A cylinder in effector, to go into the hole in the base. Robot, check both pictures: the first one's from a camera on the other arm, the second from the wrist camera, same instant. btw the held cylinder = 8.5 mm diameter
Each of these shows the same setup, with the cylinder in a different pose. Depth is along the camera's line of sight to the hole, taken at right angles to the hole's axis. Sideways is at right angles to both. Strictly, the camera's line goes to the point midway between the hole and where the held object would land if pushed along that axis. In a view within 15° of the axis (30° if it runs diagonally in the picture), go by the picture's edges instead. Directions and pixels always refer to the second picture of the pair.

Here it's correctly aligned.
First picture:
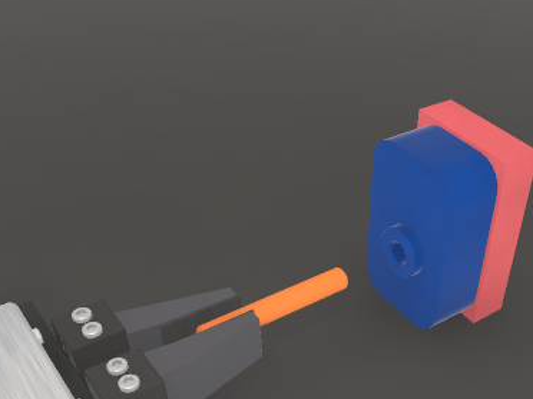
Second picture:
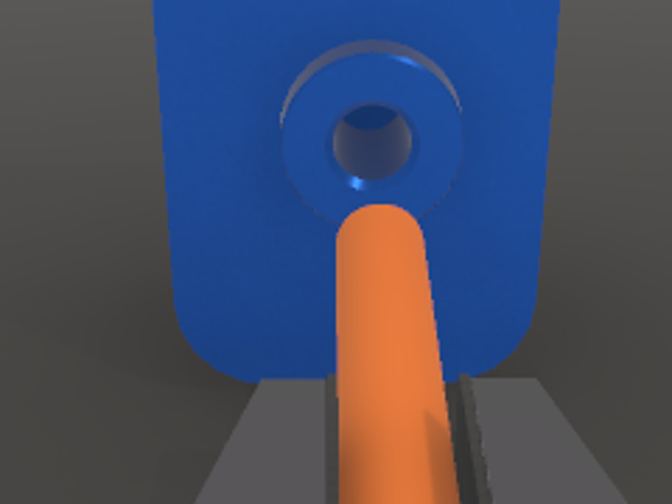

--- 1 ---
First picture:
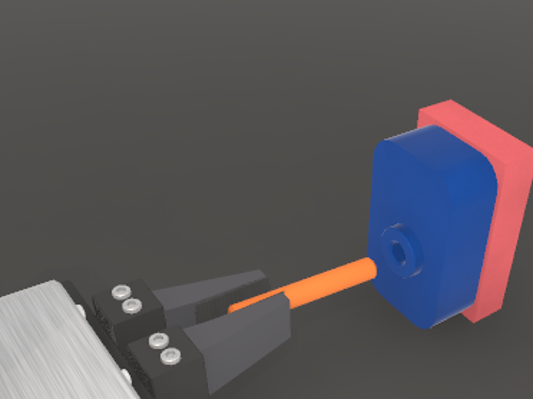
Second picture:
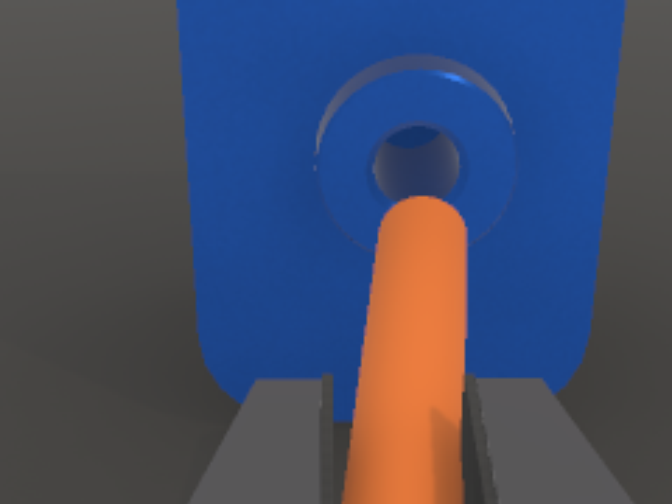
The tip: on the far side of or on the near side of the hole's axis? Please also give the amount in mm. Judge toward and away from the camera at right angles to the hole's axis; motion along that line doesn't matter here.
far side, 1.5 mm
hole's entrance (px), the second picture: x=417, y=170
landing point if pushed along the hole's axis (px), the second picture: x=416, y=184
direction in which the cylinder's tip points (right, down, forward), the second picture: [0.09, -0.55, 0.83]

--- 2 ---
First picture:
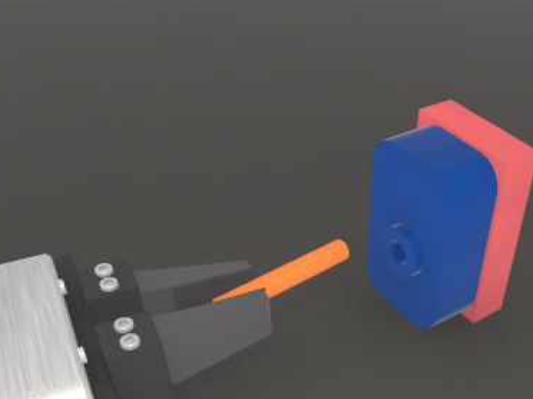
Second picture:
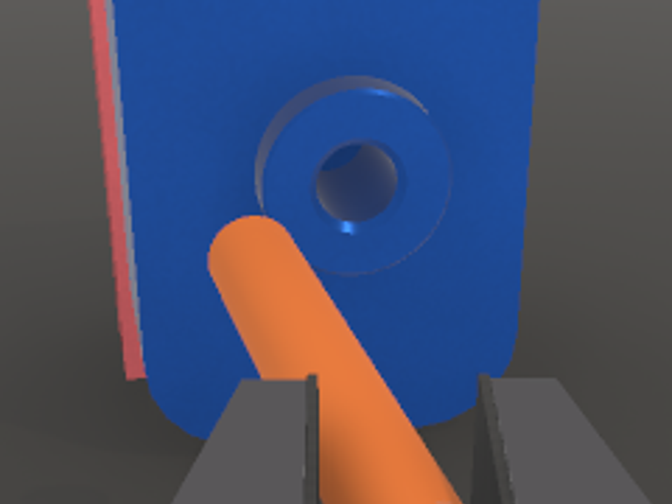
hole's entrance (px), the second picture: x=358, y=186
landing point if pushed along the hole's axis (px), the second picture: x=228, y=196
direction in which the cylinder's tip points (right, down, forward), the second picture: [-0.26, -0.50, 0.82]
